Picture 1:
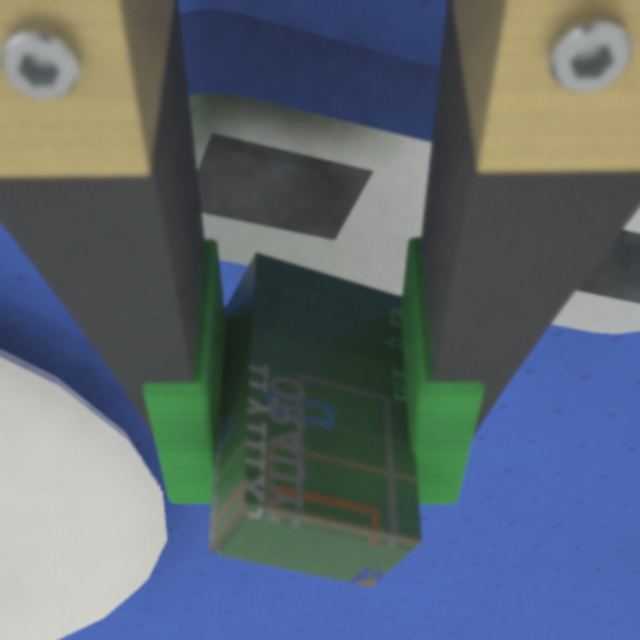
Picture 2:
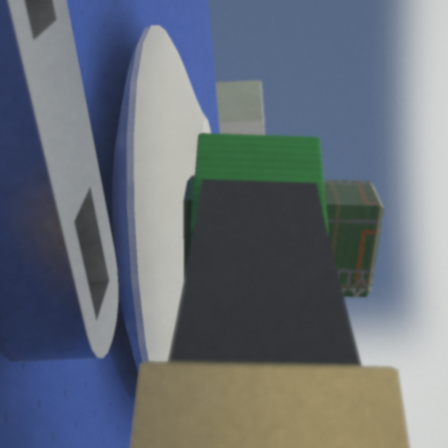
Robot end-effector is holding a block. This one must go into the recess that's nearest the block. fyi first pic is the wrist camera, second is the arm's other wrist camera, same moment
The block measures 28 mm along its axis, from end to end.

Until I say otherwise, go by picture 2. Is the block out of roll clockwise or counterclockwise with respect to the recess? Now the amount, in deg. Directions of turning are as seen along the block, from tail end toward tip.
3° clockwise
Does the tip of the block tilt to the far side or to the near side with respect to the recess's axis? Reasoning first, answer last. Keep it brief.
Tip at (185, 233)
20 mm back along its center line: (318, 237)
If it were straight, that would be at (318, 227)
The difference has a component of 0.6 px to the far side
At about 0.61 px/mm, that's 0.6 / 0.61 = 1.0 mm
Its tail end leans asin(1.0 / 20) = 3° that way, so its tip points to the near side
So: near side
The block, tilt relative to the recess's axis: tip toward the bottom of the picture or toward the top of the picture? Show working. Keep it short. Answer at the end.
Tip at (185, 233)
20 mm back along its center line: (318, 237)
If it were straight, that would be at (318, 227)
The difference has a component of 10.3 px toward the bottom of the picture
At about 6.65 px/mm, that's 10.3 / 6.65 = 1.5 mm
Its tail end leans asin(1.5 / 20) = 4° that way, so its tip points toward the top of the picture
So: up
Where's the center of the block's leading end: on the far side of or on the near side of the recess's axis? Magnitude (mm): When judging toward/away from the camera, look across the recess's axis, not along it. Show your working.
Picture 2: tip at (185, 233), recess at (93, 253)
Picture 1: tip at (313, 297), recess at (277, 190)
Let g be the gap along the axis, d the offset away from picture 2's camera, and s the offset downward in picture 2
s ≈ -2.3 mm
In picture 2 it looks 13.5 mm out along the axis: 0.97 g + 0.26 d = 13.5
In picture 1 it looks 2.5 mm across the axis (right is positive): -0.82 d - 0.57 s = 2.5
Solving: g = 14.3 mm, d = -1.5 mm
So: 1.5 mm to the near side
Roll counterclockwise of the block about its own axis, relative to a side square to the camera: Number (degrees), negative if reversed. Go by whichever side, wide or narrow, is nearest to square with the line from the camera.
29
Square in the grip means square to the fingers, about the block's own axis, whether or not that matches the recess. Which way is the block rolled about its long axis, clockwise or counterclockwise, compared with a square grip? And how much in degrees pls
24° clockwise
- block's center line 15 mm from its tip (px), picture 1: (313, 420)
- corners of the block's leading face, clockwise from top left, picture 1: (260, 253), (393, 294), (361, 337), (234, 300)
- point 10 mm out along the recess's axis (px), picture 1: (284, 259)
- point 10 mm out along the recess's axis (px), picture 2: (158, 250)
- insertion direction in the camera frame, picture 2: [-1.00, 0.05, 0.01]
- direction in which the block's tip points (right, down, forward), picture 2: [-1.00, -0.03, -0.04]
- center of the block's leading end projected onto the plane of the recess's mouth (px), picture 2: (90, 238)
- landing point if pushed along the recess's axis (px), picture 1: (301, 195)
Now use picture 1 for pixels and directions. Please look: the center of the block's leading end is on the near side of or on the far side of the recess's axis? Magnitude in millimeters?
1.1 mm to the far side
